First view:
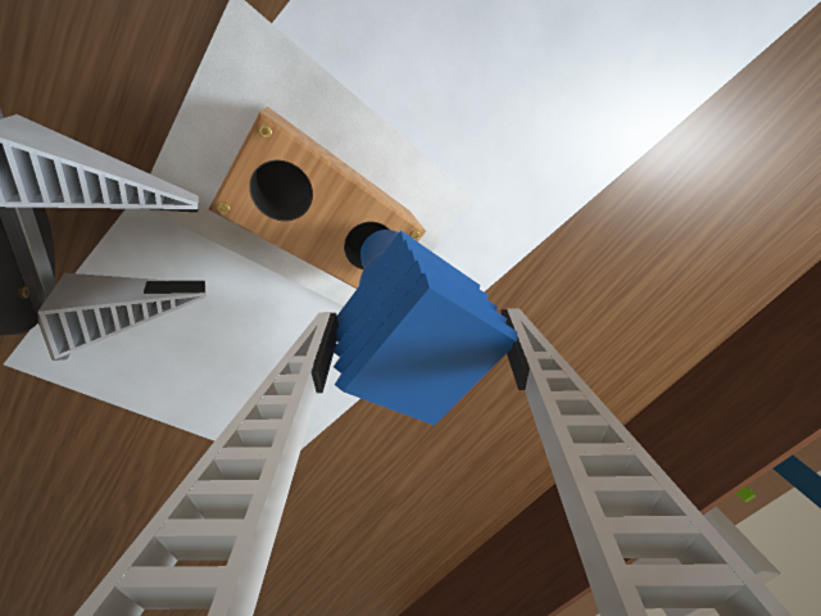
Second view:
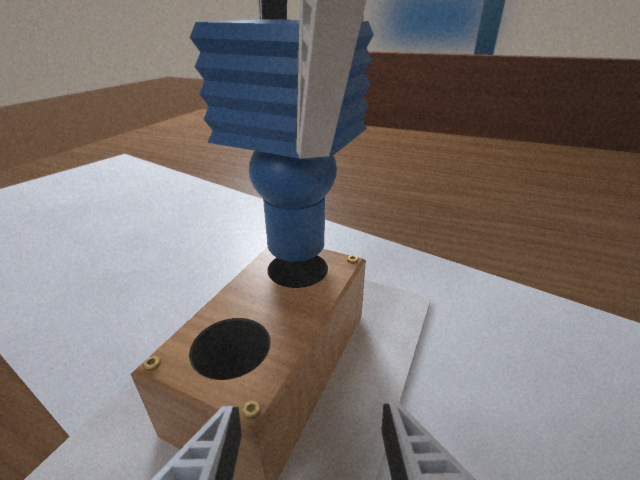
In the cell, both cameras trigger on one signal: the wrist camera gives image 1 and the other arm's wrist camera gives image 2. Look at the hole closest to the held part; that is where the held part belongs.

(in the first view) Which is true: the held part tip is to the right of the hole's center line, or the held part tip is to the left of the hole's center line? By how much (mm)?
right, 6.7 mm
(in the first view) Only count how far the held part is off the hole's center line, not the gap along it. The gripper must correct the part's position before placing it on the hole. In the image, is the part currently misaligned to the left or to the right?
To the right
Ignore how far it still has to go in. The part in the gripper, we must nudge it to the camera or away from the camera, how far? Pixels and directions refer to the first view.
To the camera, 3.1 mm.
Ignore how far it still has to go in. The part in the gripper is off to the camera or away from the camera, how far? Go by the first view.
Away from the camera, 3.1 mm.
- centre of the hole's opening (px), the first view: (370, 246)
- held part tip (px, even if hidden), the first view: (385, 253)
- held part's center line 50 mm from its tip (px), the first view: (404, 297)
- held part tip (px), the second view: (296, 245)
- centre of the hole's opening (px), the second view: (297, 268)
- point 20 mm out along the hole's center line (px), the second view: (296, 234)
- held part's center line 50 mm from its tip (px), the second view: (292, 148)
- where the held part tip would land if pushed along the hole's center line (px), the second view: (296, 260)
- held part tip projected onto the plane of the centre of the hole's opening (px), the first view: (382, 247)
